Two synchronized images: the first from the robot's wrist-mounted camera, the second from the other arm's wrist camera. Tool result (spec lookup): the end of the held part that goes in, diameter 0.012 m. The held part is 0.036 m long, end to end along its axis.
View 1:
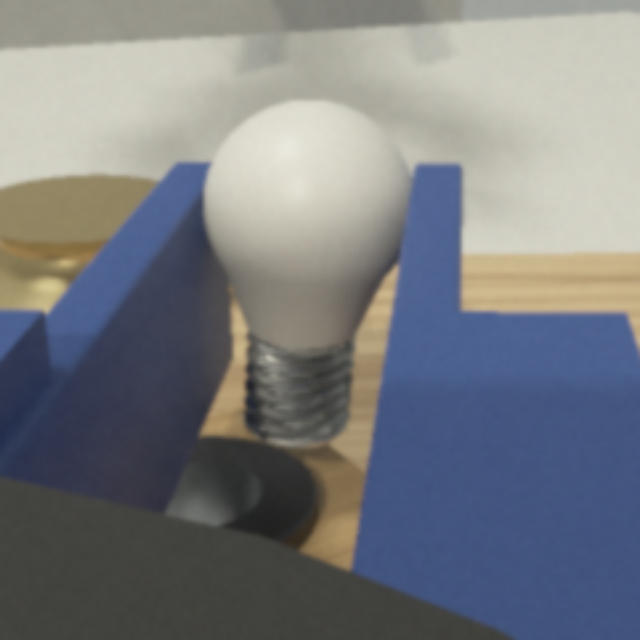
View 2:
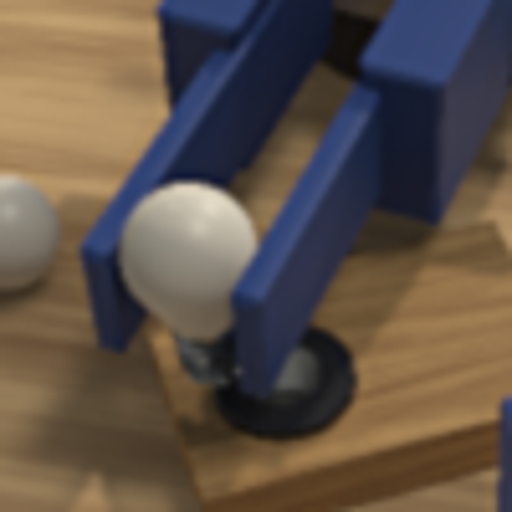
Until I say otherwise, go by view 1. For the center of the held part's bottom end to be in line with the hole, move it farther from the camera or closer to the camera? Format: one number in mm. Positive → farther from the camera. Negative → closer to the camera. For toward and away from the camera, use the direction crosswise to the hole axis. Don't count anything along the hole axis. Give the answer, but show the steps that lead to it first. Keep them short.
View 1: bottom at [296, 423], hole at [198, 493]
View 2: bottom at [215, 361], hole at [283, 374]
Let g be the gap along the axis, d the offset away from view 1's camera, and s the offset to the right in view 1
s ≈ 10.6 mm
In view 1 it looks 6.6 mm out along the axis: 0.85 g + 0.52 d - 0.02 s = 6.6
In view 2 it looks 3.5 mm out along the axis: 0.65 g - 0.72 d + 0.23 s = 3.5
Solving: g = 5.7 mm, d = 3.7 mm
Answer: -3.7
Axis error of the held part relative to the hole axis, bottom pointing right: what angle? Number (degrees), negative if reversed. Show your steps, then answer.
Bottom at [296, 423]
30 mm back along its center line: [313, 164]
If it were straight, that would be at [295, 162]
The difference has a component of 17.4 px right
At about 9.84 px/mm, that's 17.4 / 9.84 = 1.8 mm
Its upper end leans asin(1.8 / 30) = 3° that way, so its bottom points left
Answer: -3
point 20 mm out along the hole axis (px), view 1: [192, 322]
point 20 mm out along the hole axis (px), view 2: [274, 294]
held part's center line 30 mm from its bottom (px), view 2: [184, 233]
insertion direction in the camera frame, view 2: [0.03, 0.61, 0.79]
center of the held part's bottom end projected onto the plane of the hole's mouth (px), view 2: [219, 383]
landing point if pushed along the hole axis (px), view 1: [296, 468]
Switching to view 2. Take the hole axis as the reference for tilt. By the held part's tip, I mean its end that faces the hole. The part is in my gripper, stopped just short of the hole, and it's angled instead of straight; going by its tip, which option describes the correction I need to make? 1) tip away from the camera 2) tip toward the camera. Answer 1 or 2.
1
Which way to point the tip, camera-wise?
Away from the camera.
